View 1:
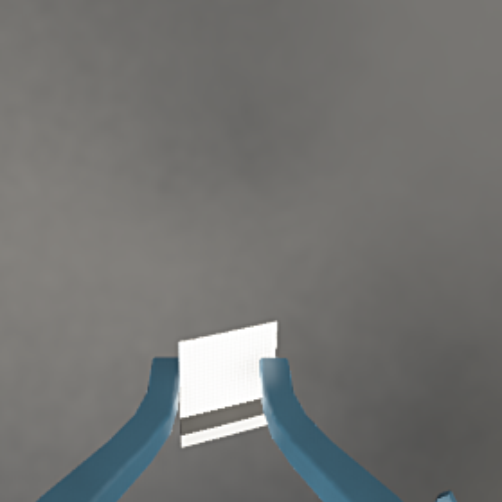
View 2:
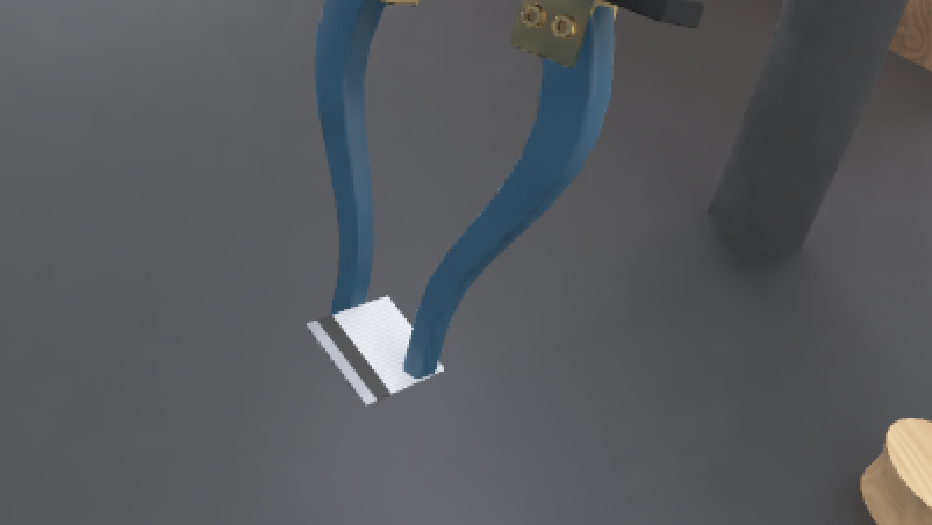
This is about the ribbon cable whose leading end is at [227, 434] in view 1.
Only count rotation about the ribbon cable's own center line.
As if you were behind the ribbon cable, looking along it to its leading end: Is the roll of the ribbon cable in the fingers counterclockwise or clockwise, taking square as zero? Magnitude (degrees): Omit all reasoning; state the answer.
Counterclockwise, 25°
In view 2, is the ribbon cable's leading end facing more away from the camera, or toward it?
Toward
